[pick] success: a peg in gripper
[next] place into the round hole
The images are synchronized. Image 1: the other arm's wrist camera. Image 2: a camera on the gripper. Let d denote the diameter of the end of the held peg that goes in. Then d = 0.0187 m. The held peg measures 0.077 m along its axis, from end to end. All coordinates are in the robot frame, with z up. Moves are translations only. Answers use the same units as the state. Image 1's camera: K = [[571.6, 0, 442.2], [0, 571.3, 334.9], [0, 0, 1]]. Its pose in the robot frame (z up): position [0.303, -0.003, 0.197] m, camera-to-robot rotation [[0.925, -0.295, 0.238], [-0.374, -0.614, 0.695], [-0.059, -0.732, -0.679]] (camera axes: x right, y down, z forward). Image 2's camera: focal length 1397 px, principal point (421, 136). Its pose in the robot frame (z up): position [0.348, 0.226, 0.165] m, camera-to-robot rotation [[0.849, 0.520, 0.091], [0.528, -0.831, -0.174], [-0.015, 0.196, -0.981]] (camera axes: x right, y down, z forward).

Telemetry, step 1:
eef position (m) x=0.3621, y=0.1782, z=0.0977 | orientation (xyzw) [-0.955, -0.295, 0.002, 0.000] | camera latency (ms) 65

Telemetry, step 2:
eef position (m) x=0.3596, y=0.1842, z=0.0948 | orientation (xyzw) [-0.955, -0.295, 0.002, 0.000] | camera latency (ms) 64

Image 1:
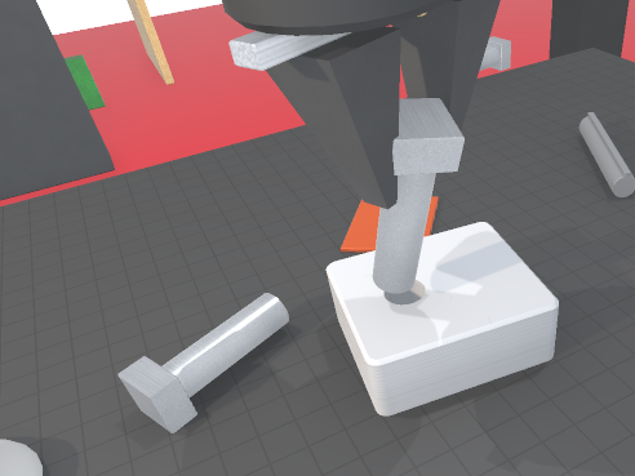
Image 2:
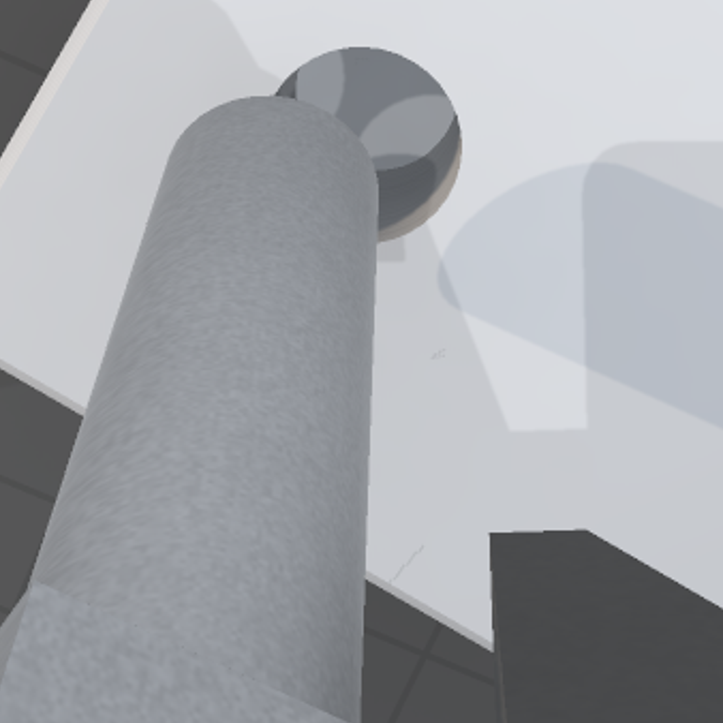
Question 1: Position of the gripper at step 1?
x=0.3621, y=0.1782, z=0.0977
